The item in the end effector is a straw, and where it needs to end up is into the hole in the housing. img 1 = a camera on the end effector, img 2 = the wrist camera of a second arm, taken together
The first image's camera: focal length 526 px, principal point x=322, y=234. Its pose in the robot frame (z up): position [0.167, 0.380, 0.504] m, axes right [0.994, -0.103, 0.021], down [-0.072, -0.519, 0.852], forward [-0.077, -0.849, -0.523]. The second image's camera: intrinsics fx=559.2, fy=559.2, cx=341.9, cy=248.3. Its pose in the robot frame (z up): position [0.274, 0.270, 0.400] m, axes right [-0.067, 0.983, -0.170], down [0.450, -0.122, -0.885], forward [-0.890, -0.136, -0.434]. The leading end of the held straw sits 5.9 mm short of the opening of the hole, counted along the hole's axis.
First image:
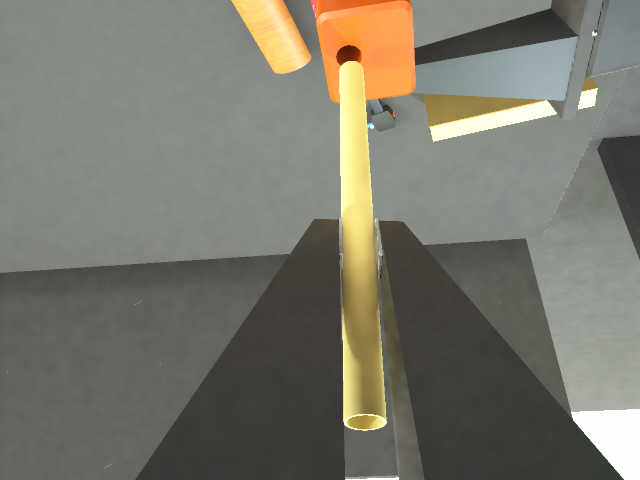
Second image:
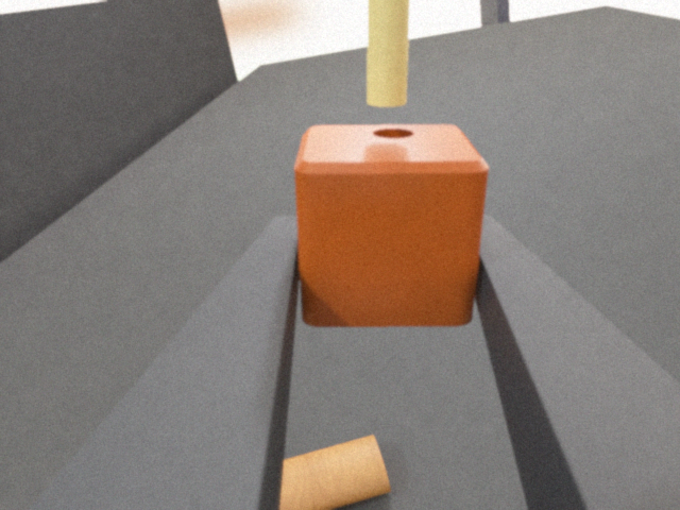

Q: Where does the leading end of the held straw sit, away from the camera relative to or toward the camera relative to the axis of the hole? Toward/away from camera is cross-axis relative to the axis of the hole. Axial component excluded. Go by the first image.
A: away

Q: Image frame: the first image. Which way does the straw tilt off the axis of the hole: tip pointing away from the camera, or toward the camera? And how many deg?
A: 0 deg

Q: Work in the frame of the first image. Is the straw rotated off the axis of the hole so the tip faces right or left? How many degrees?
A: 0 deg
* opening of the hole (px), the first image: x=349, y=57
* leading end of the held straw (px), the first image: x=351, y=71
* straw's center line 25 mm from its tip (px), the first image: x=353, y=121
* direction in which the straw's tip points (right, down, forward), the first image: [0.01, -0.76, 0.65]
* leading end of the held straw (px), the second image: x=386, y=102
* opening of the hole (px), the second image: x=393, y=133
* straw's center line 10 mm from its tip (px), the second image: x=387, y=47
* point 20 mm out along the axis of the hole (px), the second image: x=396, y=22
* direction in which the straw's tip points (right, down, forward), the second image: [0.01, 0.90, 0.43]
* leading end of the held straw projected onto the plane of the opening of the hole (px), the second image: x=385, y=133
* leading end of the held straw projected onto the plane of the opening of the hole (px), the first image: x=351, y=61
